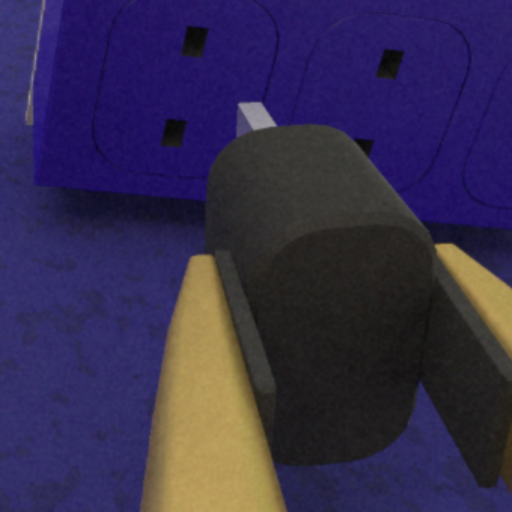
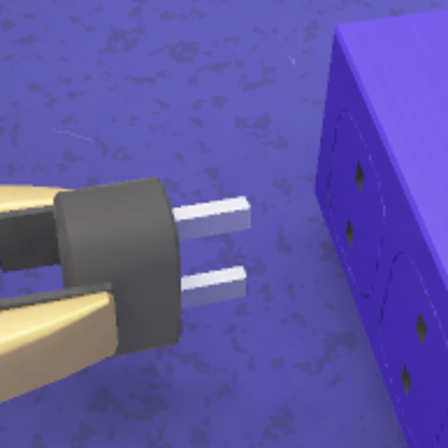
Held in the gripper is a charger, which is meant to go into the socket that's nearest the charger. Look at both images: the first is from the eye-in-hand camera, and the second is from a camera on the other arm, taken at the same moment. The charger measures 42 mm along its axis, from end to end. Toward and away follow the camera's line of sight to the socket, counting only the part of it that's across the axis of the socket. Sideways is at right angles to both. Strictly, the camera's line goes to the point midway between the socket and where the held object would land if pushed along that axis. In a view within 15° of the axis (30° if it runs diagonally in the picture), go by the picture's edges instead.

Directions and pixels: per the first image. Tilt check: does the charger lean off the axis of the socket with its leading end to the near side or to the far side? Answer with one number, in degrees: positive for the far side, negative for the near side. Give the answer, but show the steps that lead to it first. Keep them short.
If it were straight, the charger would be seen about 38° from end-on
It's seen about 37° from end-on
Its back end leans 38 - 37 = 1° to the near side, so its leading end points to the far side
So: 1

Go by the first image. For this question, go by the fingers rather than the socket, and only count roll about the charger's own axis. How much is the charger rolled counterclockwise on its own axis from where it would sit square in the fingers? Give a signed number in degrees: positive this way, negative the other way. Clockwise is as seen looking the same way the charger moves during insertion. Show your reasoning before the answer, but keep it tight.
Across its leading end, its midline runs from [233, 173] to [255, 171]
Square in the fingers, that would run from [233, 173] to [255, 171]
So it's rolled about 0°
So: 0

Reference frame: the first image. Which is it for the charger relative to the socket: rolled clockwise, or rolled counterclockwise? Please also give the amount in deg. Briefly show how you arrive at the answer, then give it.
Across its leading end, its midline runs from [233, 173] to [255, 171]
Matched to the socket, that would run from [233, 171] to [255, 173]
So it's rolled about 10° counterclockwise
So: Counterclockwise, 10°

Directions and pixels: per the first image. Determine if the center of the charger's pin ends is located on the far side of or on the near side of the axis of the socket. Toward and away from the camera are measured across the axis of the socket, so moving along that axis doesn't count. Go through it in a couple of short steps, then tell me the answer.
The first image: leading end at [244, 172], socket at [183, 88]
The second image: leading end at [247, 247], socket at [354, 205]
Let g be the gap along the axis, d the offset away from the first image's camera, and s the offset to the right in the first image
s ≈ 4.7 mm
In the first image it looks 17.5 mm out along the axis: 0.52 g + 0.85 d - 0.02 s = 17.5
In the second image it looks 26.3 mm out along the axis: 0.96 g + 0.11 d - 0.25 s = 26.3
Solving: g = 28.2 mm, d = 3.4 mm
So: Far side

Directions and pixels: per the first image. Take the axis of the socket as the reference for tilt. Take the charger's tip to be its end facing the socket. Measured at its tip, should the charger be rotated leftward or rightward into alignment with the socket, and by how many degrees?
Rightward, 3°

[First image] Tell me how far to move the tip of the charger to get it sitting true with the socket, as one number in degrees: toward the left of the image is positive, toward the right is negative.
-3°
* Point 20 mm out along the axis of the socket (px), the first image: [203, 141]
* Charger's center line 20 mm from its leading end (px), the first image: [282, 244]
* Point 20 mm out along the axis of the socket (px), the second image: [274, 220]
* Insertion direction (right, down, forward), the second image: [0.95, -0.17, 0.24]
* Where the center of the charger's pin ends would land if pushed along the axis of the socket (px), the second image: [361, 225]
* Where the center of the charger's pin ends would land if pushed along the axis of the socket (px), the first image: [210, 93]

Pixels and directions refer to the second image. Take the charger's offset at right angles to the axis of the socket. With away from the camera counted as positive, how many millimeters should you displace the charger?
3.0 mm

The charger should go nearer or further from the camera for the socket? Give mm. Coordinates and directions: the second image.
Further, 3.0 mm.
